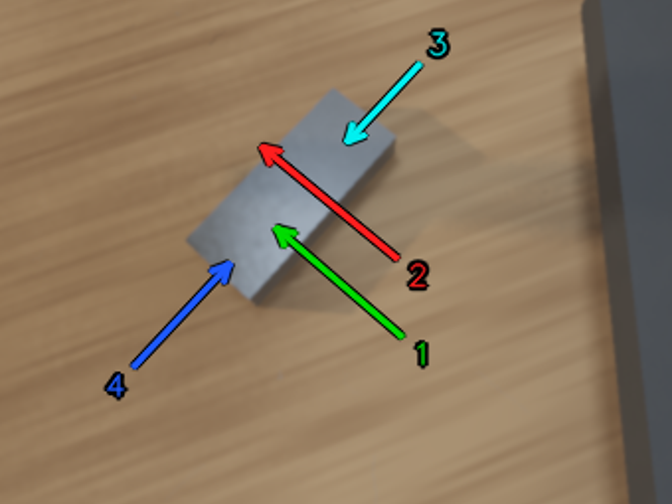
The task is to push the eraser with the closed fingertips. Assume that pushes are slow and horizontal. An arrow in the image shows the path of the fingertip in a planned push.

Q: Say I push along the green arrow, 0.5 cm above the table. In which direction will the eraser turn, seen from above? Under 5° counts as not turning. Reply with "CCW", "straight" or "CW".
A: CW
